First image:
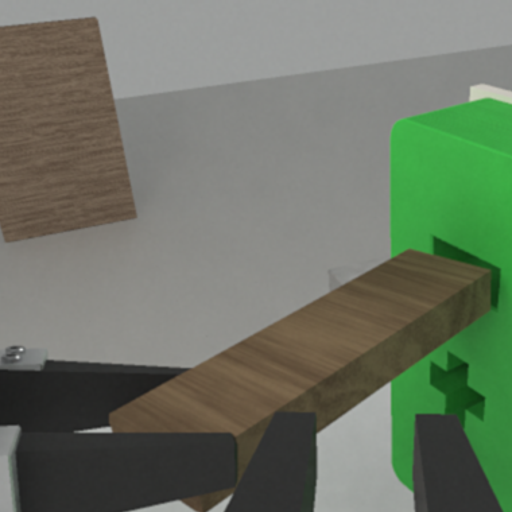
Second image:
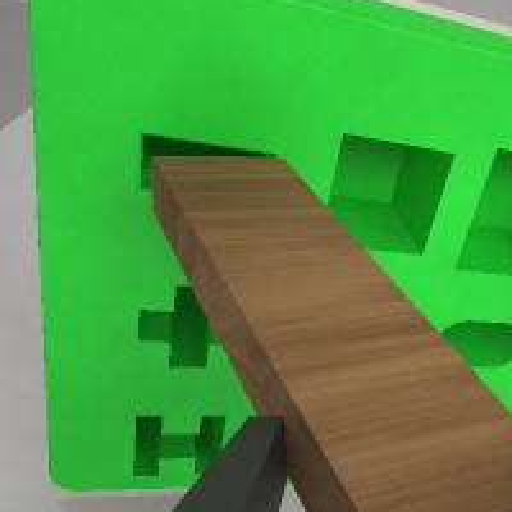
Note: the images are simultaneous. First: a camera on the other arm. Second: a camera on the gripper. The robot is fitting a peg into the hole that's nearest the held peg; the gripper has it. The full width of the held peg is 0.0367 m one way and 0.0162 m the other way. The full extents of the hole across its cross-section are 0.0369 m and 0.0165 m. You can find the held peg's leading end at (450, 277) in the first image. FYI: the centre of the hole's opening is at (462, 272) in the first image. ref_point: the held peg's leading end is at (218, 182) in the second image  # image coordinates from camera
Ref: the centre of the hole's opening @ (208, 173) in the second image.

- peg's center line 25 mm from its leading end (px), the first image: (409, 303)
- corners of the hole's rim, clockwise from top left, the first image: (431, 236), (498, 270), (495, 309), (430, 273)
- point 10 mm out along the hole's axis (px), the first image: (443, 279)
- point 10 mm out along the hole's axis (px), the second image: (210, 187)
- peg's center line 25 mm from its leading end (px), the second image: (246, 222)
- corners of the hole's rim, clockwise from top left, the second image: (142, 135), (275, 156), (267, 207), (139, 190)
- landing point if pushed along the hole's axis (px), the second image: (216, 170)
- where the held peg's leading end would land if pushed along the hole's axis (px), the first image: (466, 271)
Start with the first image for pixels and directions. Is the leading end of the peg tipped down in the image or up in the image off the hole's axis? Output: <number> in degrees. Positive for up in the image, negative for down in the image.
+7
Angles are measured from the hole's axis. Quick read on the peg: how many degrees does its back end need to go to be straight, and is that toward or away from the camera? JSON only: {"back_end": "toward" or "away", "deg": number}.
{"back_end": "away", "deg": 11}
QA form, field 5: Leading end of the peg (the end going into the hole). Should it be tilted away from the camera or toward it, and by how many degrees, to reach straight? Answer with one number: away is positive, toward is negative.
-11°
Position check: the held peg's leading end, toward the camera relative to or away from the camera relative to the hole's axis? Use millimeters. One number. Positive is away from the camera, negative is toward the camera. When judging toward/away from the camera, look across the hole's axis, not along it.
-2
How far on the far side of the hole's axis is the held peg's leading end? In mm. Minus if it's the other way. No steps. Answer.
-2
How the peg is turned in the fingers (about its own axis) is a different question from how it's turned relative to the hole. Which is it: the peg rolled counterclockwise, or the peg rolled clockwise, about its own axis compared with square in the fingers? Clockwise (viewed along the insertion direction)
clockwise
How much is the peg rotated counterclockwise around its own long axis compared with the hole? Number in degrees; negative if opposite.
+4
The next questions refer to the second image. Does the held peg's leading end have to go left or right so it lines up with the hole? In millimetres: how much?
2 mm left
